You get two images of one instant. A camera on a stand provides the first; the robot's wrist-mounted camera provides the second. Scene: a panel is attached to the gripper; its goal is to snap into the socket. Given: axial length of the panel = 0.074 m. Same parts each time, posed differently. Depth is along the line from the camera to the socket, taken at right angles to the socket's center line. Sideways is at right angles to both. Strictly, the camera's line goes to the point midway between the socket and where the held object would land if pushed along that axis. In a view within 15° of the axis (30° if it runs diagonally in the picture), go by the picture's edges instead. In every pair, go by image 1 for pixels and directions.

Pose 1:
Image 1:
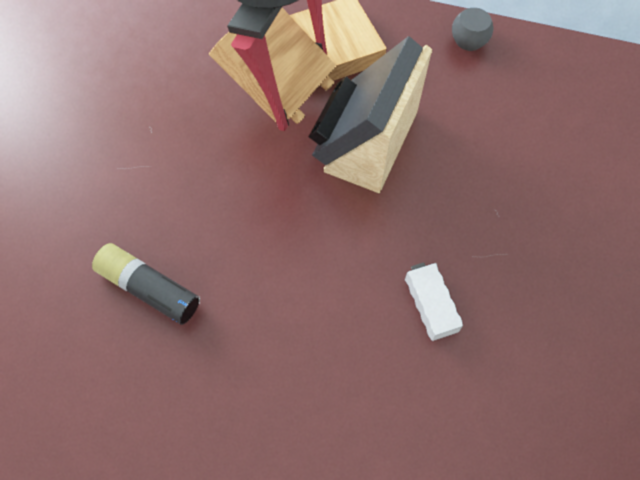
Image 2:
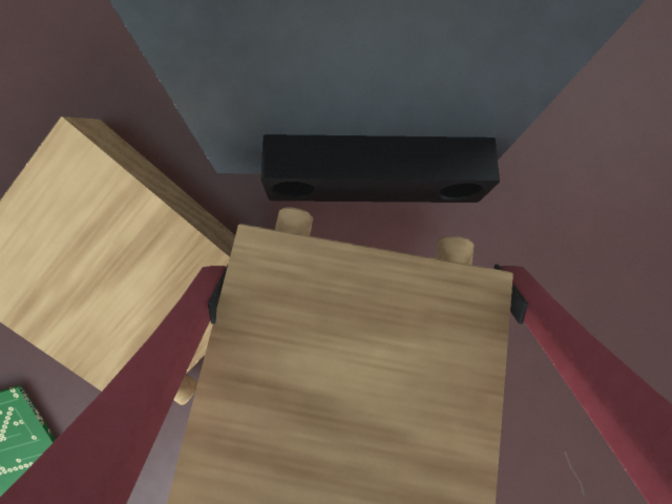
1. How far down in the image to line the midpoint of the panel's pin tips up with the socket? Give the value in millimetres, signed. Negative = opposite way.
-2.9
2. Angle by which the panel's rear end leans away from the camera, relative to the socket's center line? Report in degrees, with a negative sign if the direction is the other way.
6
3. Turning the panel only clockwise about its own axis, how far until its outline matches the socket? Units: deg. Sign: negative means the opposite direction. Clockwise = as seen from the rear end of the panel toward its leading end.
1
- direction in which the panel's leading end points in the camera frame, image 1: [0.70, 0.68, 0.23]

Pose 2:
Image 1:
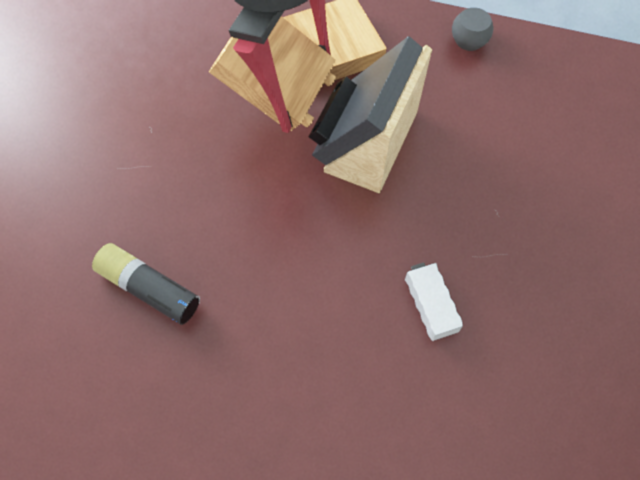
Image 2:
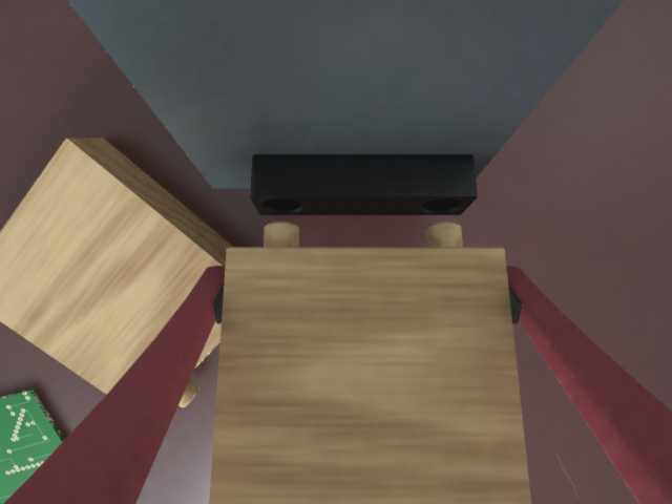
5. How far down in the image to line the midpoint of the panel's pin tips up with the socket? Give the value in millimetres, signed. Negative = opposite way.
0.0
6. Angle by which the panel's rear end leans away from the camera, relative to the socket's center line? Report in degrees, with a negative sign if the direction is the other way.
0
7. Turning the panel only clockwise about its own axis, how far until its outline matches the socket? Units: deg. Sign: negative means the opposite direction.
0
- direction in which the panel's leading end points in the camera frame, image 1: [0.78, 0.54, 0.31]

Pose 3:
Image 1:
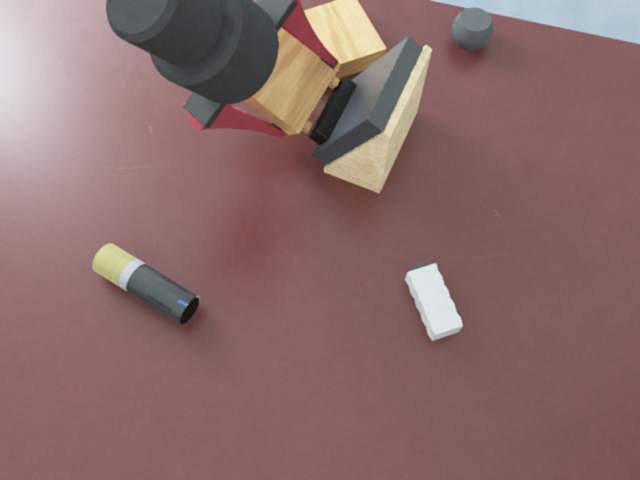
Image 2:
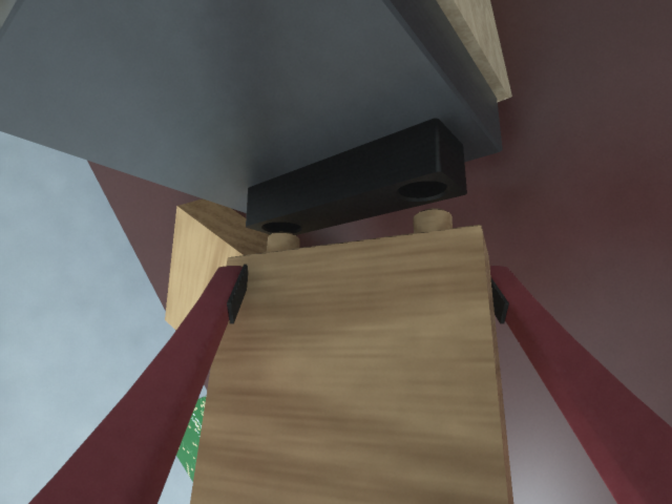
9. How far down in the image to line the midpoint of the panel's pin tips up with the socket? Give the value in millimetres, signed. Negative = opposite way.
-1.9
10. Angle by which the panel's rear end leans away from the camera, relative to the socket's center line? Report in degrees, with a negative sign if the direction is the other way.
-7
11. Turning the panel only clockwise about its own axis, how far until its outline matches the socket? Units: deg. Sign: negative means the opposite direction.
-14
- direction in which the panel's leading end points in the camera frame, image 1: [0.74, 0.52, 0.44]

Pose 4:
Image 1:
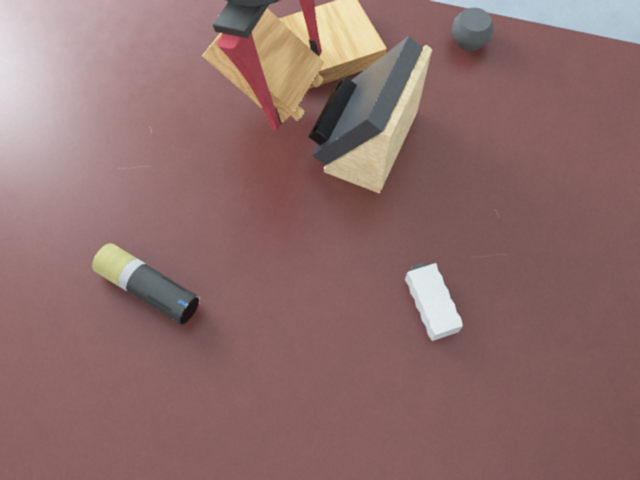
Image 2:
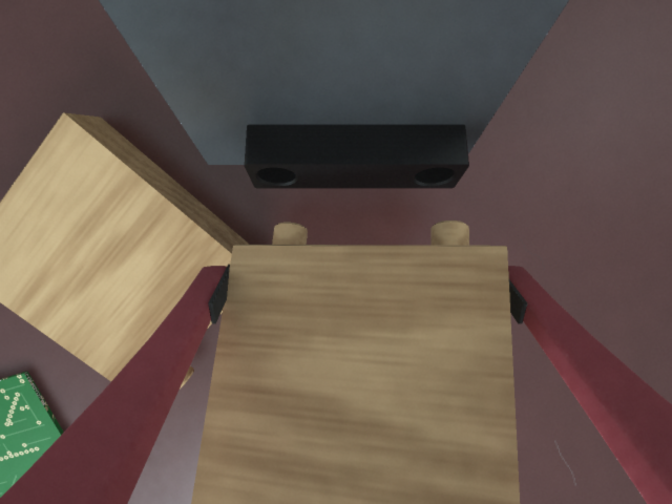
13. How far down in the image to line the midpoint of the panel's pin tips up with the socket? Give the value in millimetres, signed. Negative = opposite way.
-3.2
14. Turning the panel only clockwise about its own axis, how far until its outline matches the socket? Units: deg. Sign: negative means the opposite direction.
13
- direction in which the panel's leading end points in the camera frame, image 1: [0.73, 0.60, 0.31]
